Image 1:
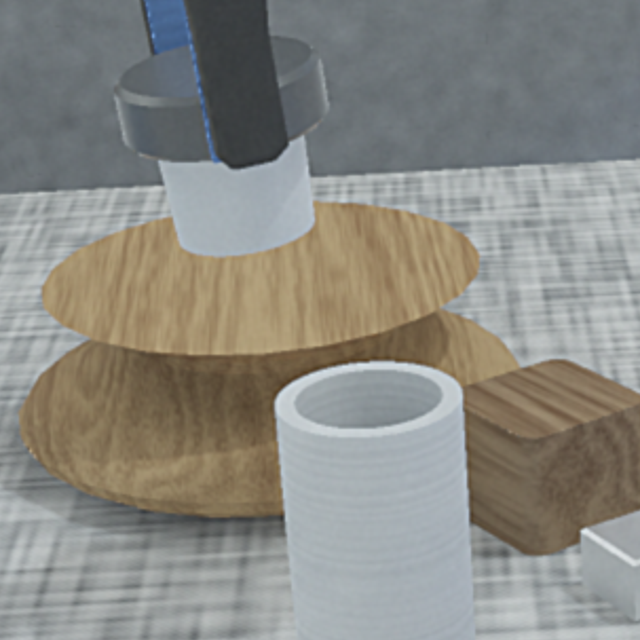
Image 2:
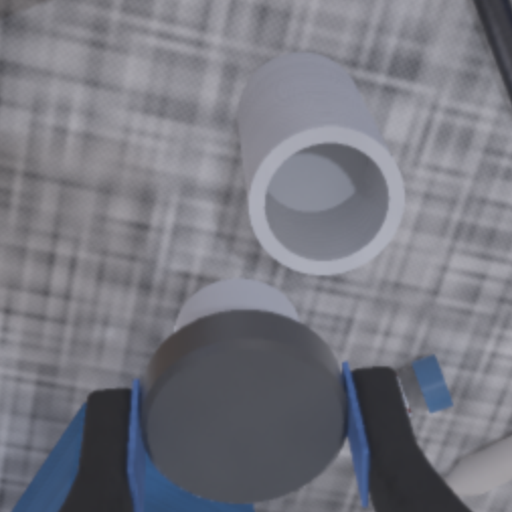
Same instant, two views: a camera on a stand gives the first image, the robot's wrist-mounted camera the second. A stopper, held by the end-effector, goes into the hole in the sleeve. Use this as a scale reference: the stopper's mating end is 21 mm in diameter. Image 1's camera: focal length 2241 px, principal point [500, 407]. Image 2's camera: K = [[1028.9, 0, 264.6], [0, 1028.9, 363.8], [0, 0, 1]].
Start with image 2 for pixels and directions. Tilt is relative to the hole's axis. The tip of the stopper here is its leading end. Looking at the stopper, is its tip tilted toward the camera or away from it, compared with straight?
toward
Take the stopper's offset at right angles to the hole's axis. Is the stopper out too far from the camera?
Yes
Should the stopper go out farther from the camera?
No
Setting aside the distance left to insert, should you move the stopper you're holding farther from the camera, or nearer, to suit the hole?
Nearer
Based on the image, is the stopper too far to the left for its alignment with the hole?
Yes
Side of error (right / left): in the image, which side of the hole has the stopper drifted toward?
Left
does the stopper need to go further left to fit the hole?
no
